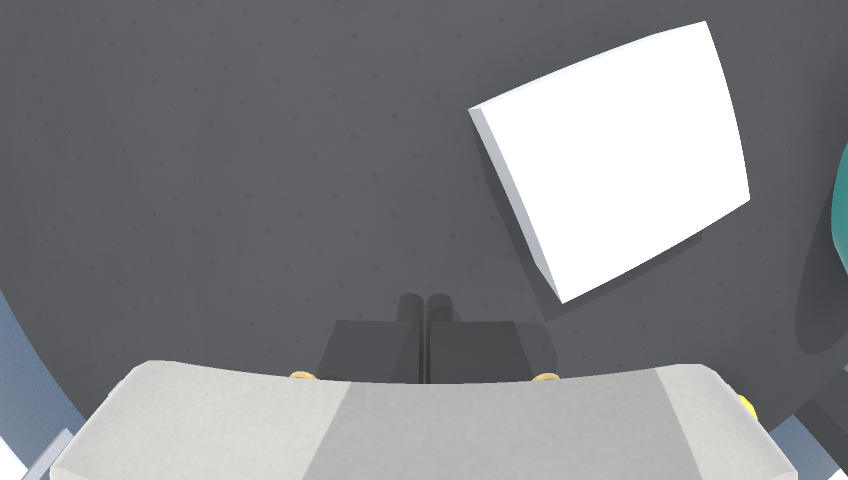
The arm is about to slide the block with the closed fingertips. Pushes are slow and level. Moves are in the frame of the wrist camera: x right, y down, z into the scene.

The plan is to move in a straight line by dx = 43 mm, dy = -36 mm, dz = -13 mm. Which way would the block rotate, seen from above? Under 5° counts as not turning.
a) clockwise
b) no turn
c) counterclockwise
b

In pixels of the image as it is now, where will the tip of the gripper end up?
[599, 177]

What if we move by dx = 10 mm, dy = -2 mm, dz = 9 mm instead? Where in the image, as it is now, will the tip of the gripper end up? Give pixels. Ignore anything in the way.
[458, 306]

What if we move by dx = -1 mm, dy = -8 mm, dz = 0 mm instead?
[421, 290]

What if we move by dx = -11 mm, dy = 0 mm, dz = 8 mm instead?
[387, 312]

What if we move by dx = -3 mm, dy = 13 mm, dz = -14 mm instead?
[411, 381]
